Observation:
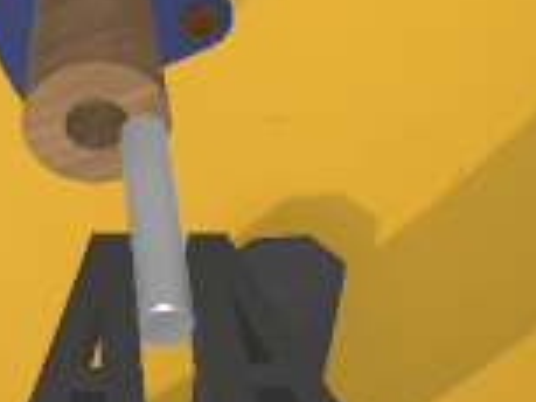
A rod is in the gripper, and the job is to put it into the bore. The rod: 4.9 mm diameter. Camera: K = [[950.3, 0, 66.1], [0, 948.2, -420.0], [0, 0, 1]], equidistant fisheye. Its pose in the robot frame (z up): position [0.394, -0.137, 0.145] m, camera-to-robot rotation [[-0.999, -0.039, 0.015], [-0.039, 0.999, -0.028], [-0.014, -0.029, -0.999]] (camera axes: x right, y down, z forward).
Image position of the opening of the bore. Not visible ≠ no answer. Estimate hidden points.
[96, 124]
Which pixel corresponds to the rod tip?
[143, 131]
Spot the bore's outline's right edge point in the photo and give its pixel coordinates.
[128, 122]
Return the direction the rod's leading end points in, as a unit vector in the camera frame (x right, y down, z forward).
[0.02, 0.01, 1.00]
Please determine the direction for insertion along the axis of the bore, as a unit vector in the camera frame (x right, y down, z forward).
[0.01, 0.03, 1.00]
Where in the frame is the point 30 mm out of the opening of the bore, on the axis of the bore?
[101, 304]
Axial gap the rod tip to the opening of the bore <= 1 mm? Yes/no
Yes
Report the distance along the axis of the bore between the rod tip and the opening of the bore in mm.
0.2 mm
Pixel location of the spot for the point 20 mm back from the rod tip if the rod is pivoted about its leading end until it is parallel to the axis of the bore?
[156, 241]
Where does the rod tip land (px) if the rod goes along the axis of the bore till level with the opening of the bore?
[143, 130]
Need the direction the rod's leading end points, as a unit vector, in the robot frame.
[0.00, -0.02, -1.00]
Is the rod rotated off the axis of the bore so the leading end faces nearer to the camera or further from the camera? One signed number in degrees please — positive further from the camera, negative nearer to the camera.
-1
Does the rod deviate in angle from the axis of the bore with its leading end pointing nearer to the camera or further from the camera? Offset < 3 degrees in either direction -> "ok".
ok
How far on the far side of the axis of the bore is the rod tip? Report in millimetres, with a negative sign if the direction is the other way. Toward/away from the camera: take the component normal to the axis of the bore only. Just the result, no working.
1.2
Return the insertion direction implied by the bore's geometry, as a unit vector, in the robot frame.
[0.00, 0.00, -1.00]
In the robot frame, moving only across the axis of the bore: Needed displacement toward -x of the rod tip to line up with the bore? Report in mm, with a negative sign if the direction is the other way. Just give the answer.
-5.0
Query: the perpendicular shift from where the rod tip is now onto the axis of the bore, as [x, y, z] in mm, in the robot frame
[5.0, -0.6, 0.0]
